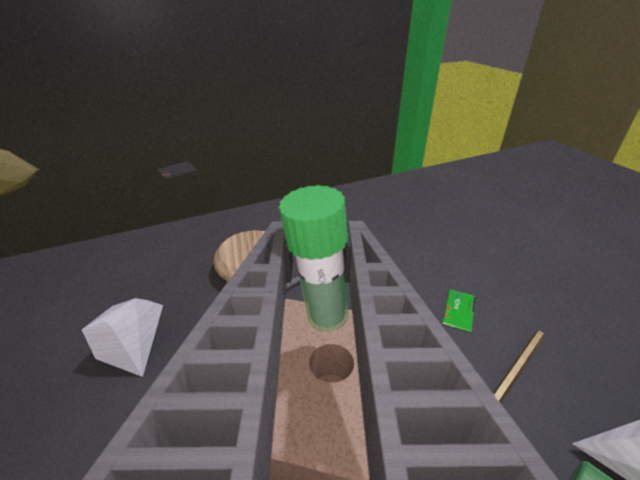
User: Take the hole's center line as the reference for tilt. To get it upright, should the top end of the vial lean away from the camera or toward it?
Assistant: away
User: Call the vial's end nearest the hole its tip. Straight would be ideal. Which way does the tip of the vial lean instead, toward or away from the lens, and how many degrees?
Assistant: Away from the lens, 2°
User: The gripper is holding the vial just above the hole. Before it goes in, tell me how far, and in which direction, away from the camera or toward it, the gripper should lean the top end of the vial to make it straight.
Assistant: 2 degrees, away from the camera
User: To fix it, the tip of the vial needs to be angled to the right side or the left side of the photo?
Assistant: It needs to be angled to the left side.
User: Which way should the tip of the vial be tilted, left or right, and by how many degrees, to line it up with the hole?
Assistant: Left, 6 degrees
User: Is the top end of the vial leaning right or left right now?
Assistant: Left
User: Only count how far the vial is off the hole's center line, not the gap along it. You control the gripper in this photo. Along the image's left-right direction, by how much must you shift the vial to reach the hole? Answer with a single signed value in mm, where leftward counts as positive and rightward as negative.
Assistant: -2 mm
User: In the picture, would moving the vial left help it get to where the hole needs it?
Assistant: No
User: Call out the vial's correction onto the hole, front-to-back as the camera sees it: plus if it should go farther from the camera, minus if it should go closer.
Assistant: -4 mm
